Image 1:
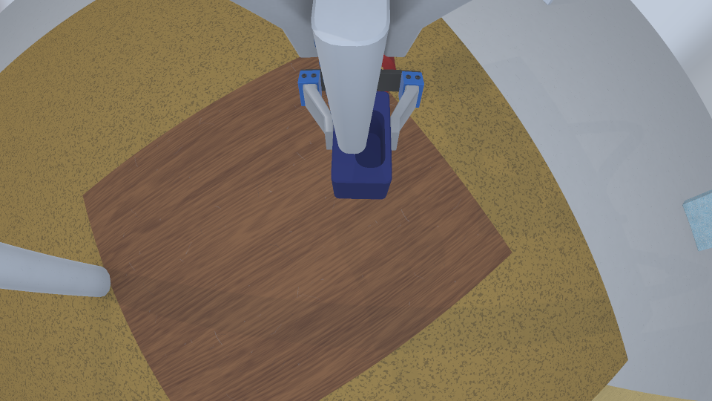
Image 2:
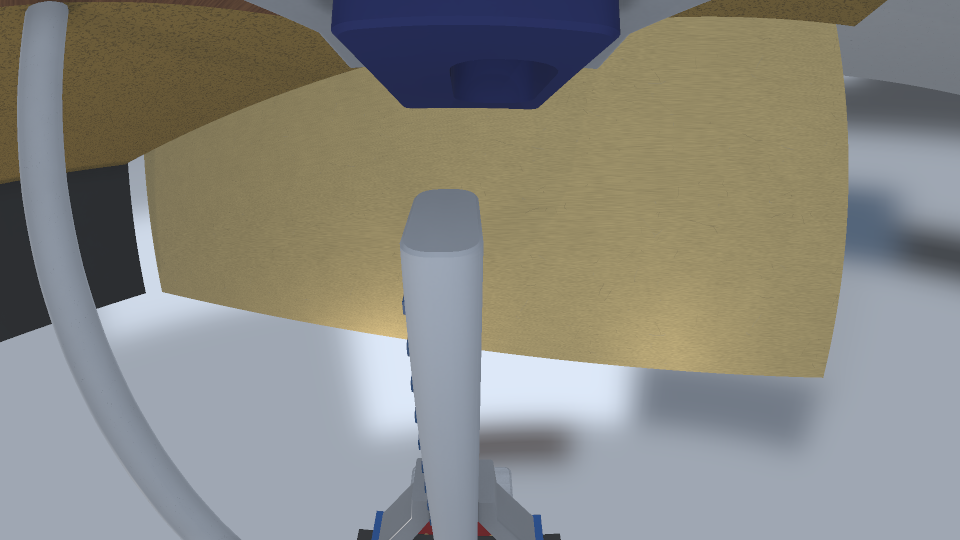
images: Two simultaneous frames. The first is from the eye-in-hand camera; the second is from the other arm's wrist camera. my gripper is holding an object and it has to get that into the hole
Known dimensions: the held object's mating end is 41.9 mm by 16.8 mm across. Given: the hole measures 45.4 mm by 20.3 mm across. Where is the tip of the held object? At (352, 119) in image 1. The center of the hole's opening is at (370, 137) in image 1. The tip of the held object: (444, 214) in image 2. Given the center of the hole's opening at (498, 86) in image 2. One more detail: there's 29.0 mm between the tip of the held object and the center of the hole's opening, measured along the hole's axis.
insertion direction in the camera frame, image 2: [0.01, -0.98, -0.22]
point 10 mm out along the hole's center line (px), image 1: (371, 130)
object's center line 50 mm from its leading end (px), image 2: (449, 379)
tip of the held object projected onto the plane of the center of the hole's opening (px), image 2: (444, 89)
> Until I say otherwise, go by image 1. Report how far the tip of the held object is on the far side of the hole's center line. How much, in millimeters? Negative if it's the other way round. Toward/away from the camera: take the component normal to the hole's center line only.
-4.3
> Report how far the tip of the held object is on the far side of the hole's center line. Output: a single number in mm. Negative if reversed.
-4.3
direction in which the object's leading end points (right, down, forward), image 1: [-0.01, 0.03, 1.00]
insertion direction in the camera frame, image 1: [-0.01, 0.29, 0.96]
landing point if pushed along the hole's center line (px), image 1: (352, 141)
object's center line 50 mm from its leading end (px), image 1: (352, 88)
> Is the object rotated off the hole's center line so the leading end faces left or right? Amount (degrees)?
left, 1°
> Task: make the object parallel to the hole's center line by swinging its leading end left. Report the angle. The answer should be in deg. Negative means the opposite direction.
-1
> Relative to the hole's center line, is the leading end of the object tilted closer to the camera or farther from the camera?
farther
